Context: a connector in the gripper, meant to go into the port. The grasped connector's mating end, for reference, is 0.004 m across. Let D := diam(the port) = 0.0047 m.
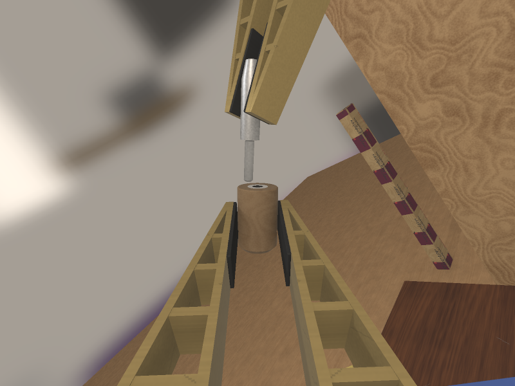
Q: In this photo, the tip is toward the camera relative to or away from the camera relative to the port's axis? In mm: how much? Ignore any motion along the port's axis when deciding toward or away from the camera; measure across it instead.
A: away, 5 mm
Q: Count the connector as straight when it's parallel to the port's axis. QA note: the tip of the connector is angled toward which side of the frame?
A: Left
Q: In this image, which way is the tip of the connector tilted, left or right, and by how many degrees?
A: Left, 2 degrees
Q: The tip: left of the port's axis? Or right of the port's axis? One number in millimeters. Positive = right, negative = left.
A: -4
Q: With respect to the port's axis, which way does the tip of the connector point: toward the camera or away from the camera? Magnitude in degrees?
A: away, 3°
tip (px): (248, 181)
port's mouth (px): (257, 186)
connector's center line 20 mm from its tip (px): (249, 134)
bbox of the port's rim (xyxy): [252, 185, 263, 187]
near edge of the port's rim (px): (257, 187)
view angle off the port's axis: 78°
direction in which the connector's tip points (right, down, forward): [-0.04, 0.96, 0.27]
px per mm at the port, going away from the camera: 0.5
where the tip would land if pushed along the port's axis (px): (248, 184)
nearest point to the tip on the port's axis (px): (257, 183)
